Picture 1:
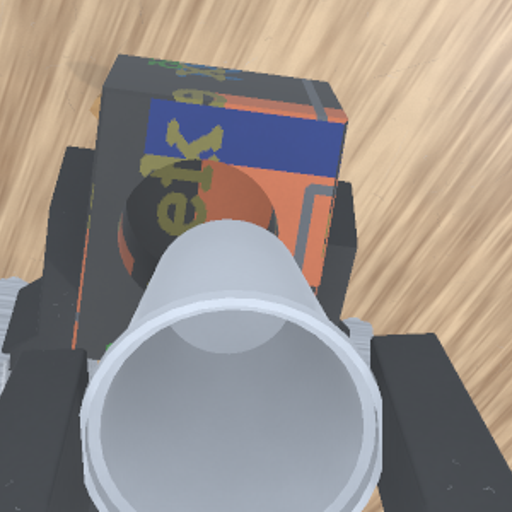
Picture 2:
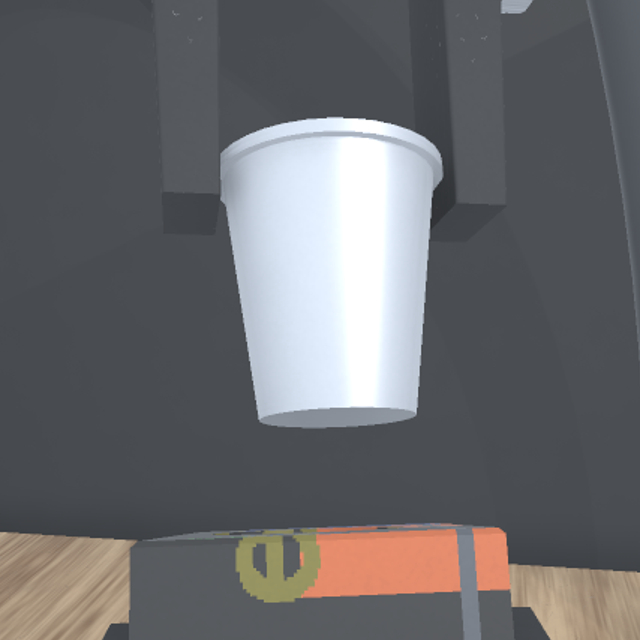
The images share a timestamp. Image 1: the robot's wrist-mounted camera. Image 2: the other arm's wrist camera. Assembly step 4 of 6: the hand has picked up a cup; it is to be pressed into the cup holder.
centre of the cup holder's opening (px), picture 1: (198, 235)
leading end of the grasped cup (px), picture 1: (227, 288)
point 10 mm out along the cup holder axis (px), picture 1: (197, 259)
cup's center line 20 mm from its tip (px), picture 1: (229, 353)
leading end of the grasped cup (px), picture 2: (337, 418)
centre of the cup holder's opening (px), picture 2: (307, 530)
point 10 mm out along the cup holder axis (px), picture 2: (305, 463)
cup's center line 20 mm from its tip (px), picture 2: (332, 292)
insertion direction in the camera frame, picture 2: [0.04, 0.98, -0.20]
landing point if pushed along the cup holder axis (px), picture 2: (342, 529)
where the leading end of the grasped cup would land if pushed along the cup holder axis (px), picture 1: (225, 246)
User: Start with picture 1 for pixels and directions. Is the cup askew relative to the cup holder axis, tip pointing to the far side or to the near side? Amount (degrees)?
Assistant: 0°
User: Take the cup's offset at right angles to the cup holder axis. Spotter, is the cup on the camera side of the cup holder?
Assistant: No
